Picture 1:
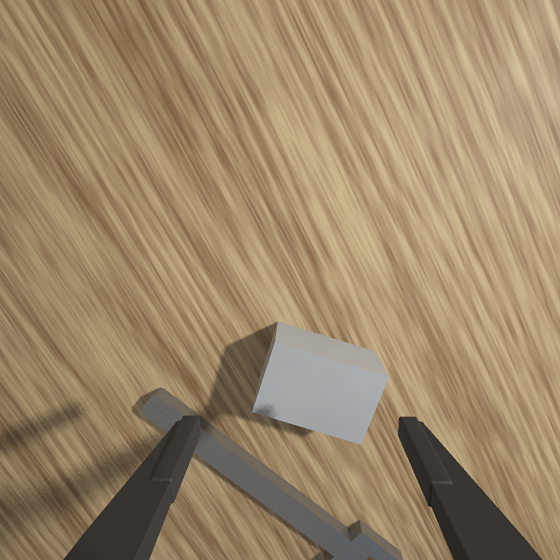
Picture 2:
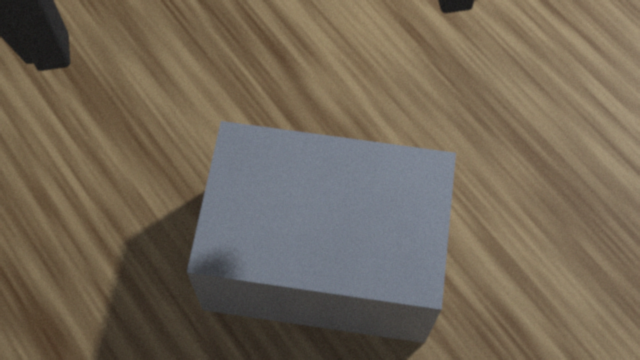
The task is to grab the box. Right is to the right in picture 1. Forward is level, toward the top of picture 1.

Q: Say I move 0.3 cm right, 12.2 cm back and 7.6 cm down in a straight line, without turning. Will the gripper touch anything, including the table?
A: No.
